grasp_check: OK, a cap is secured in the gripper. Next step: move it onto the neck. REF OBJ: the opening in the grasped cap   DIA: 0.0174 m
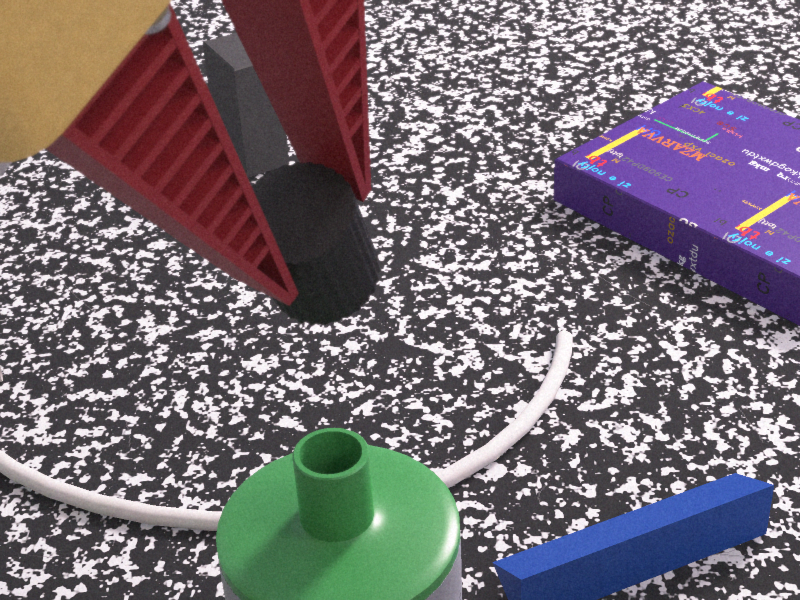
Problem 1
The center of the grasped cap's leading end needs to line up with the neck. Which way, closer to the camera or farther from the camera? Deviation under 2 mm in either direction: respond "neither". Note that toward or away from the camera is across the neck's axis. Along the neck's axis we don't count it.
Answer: Closer
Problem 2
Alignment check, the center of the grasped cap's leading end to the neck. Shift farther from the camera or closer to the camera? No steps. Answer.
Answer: Closer
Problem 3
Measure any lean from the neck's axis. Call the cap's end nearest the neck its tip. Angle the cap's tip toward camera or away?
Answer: toward
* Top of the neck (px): (330, 452)
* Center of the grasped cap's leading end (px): (324, 275)
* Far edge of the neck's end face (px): (328, 427)
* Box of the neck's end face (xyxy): [292, 426, 369, 479]
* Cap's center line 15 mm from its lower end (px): (305, 234)
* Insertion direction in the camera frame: [0.04, 0.81, 0.59]
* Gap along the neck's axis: 4.15 cm
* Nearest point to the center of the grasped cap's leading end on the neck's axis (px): (314, 290)
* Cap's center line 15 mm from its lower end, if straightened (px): (318, 209)
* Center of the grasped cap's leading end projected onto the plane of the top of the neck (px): (339, 436)
